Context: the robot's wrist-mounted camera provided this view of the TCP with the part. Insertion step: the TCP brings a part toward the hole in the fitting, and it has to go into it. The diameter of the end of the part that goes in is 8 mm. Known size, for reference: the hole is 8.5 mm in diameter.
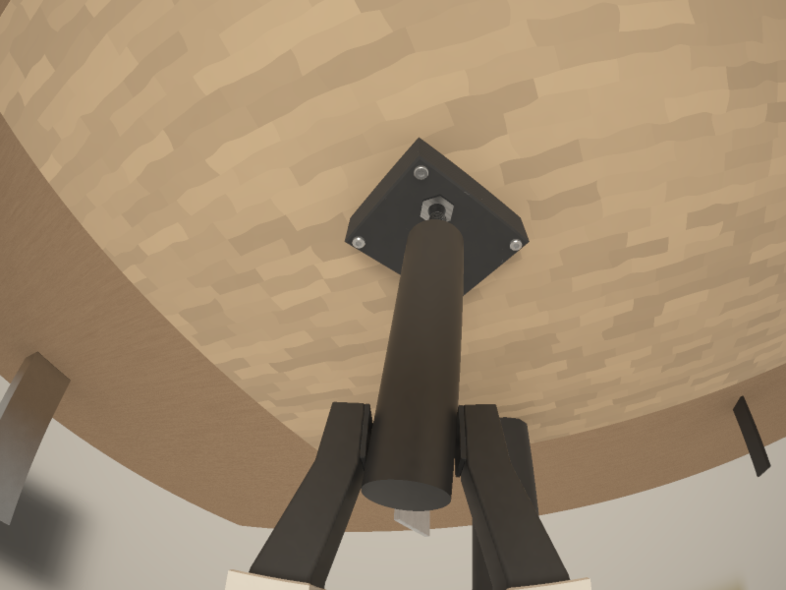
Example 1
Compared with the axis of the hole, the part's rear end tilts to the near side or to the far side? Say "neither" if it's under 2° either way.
near side

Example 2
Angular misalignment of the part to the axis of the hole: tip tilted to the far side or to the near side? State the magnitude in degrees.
4° to the far side

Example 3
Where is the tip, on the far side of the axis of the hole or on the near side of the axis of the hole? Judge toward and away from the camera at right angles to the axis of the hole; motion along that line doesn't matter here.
near side

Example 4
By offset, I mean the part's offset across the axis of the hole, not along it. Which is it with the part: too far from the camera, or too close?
Too close to the camera, 1.9 mm.

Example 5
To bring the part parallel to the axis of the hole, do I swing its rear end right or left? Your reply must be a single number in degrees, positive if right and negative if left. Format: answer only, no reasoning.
+5

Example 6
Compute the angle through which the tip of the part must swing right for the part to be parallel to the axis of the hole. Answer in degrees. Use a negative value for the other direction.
-5
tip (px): (437, 219)
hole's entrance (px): (436, 211)
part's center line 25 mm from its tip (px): (434, 250)
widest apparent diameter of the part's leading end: 17 px
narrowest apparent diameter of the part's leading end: 15 px
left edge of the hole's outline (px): (427, 211)
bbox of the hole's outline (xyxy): [427, 203, 445, 218]
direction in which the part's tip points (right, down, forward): [0.14, -0.65, 0.75]
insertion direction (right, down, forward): [0.05, -0.69, 0.72]
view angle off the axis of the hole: 32°
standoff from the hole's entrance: 9.8 mm
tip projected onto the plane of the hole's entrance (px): (436, 207)
